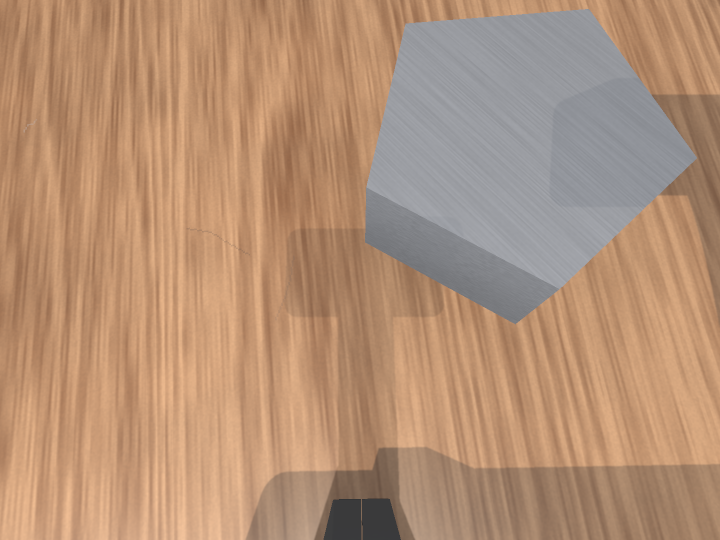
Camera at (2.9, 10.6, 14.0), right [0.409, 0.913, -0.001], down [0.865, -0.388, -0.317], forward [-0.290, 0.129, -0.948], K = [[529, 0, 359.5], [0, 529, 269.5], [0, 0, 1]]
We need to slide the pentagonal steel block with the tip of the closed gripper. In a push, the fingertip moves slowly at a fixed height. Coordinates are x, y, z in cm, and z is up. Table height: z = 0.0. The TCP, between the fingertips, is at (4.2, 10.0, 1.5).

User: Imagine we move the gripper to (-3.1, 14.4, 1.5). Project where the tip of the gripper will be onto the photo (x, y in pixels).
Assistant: (400, 166)

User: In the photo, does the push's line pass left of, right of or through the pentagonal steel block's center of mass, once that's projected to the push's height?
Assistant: Left of it

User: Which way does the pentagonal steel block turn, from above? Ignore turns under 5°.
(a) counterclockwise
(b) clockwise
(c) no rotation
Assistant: b

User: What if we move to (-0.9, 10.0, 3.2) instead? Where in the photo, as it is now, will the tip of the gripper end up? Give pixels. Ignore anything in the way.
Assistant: (263, 284)
